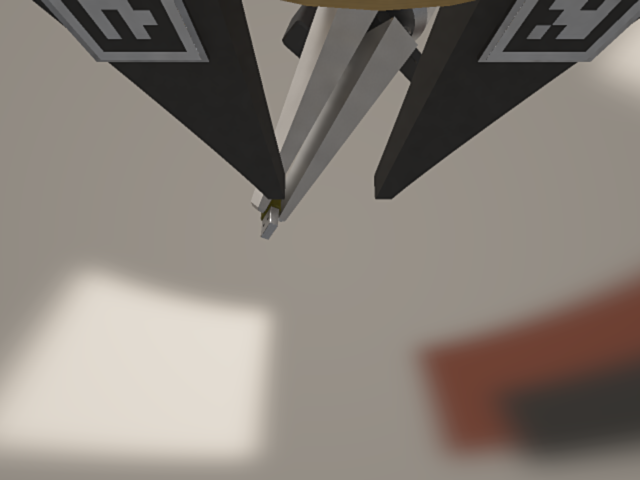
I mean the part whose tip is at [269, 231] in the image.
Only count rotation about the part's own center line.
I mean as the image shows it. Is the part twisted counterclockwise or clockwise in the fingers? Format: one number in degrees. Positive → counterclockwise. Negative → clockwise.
9

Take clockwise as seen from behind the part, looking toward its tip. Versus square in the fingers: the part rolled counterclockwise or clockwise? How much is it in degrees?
Clockwise, 9°
